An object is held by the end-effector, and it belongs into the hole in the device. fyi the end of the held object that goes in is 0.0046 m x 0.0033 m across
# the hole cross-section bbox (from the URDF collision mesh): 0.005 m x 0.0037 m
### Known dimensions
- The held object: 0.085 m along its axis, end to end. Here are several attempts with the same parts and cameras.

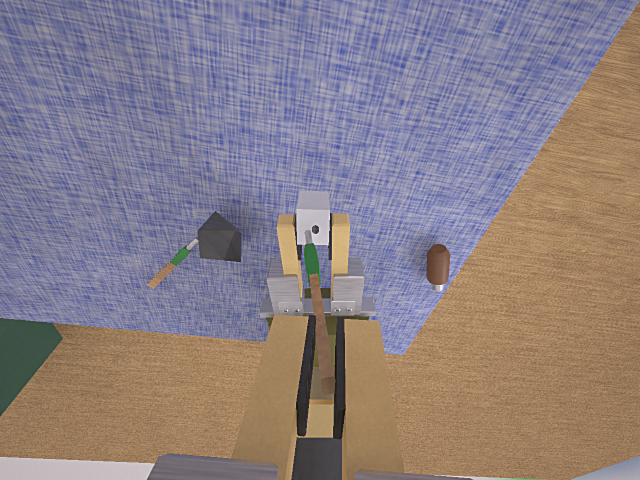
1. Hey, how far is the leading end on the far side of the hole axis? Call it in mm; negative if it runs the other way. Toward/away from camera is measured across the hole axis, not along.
1.4
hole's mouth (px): (315, 229)

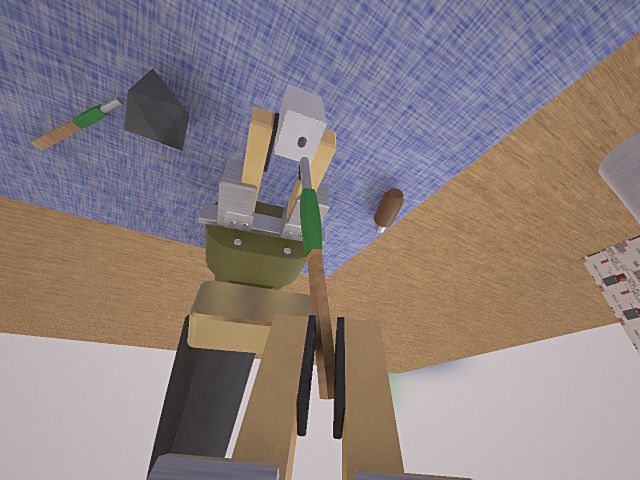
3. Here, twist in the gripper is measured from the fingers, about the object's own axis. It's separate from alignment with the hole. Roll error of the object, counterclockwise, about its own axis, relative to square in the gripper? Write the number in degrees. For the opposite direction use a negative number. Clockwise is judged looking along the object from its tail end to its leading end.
-20.7
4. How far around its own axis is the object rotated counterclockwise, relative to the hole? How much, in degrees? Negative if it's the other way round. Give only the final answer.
3.5
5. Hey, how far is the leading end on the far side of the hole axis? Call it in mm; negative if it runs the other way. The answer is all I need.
1.7
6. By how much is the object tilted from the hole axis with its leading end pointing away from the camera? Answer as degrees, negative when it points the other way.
-18.4
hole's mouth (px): (301, 142)

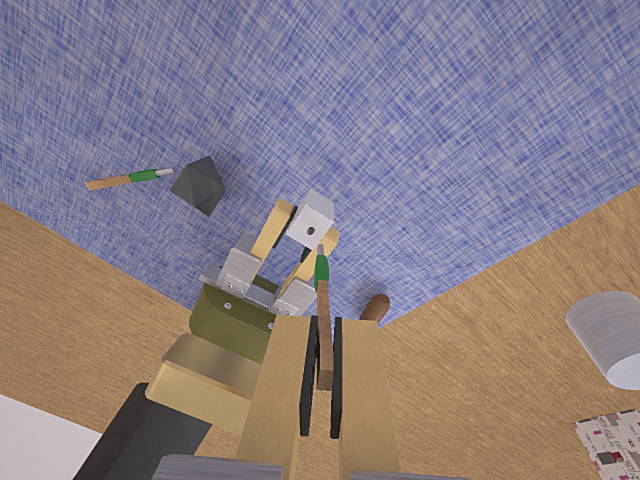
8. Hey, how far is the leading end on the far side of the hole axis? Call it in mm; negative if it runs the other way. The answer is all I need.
7.4
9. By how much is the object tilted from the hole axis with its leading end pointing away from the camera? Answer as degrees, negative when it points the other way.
5.3
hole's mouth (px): (310, 231)

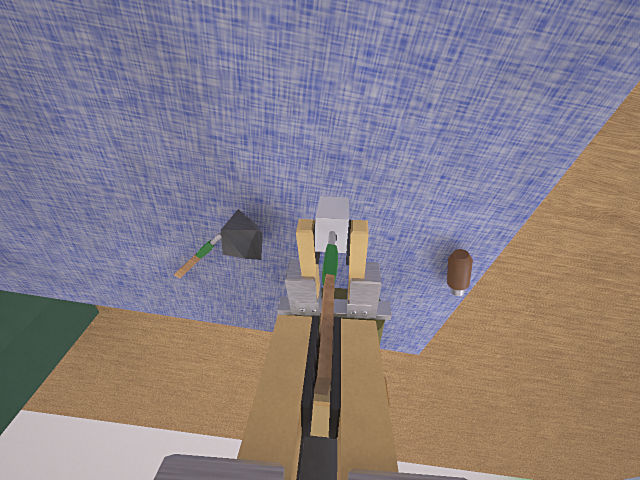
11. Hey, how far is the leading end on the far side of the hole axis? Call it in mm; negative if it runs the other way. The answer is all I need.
-2.5
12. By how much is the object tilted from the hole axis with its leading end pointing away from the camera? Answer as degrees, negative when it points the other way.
2.7
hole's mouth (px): (333, 237)

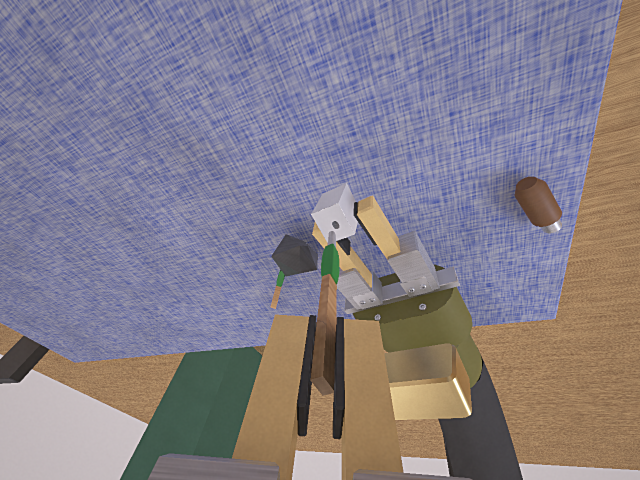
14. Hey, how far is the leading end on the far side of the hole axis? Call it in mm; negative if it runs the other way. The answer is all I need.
0.1
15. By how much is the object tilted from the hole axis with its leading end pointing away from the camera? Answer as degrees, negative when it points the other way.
6.9
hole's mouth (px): (335, 225)

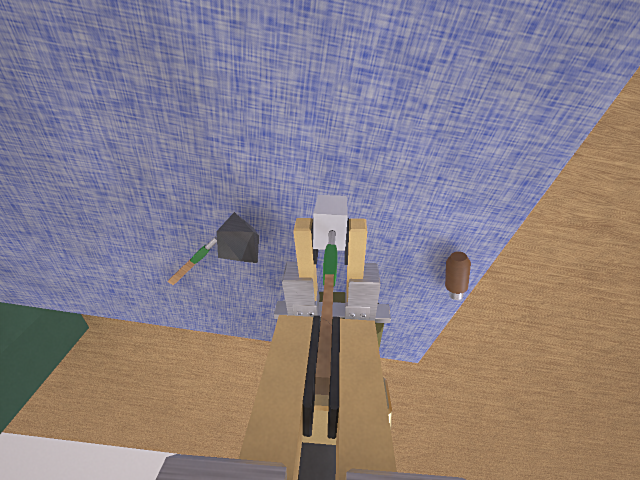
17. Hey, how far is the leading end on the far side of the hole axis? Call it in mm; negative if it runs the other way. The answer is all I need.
0.0
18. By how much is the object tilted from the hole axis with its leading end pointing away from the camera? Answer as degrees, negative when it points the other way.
0.0
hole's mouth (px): (332, 234)

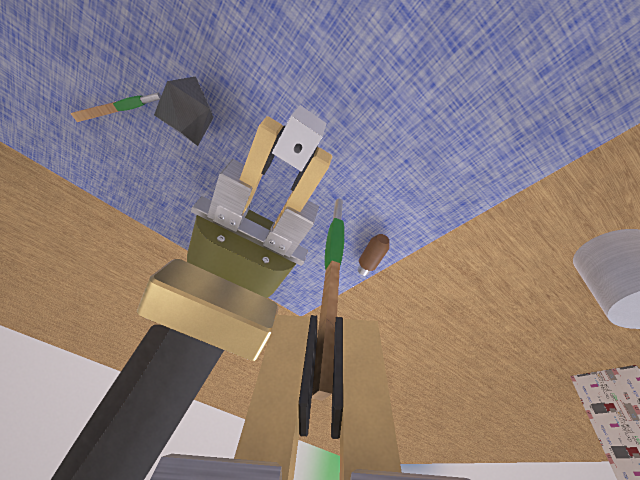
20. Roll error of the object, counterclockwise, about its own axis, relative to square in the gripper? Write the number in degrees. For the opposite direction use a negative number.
-21.1
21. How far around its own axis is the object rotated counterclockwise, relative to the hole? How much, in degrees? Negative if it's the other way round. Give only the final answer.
9.8
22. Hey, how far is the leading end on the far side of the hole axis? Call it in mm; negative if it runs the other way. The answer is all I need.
14.4
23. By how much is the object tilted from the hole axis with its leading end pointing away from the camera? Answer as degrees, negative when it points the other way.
-9.6
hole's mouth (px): (297, 148)

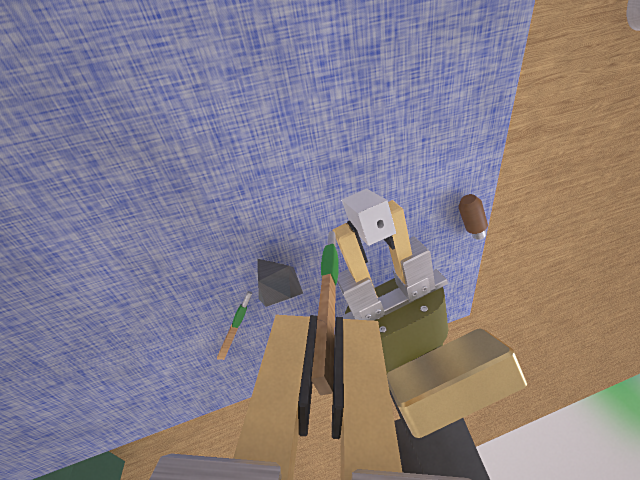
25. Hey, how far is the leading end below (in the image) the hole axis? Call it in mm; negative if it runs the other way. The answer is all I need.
3.5
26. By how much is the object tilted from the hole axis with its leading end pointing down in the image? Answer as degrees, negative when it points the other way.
-5.4
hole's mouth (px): (380, 224)
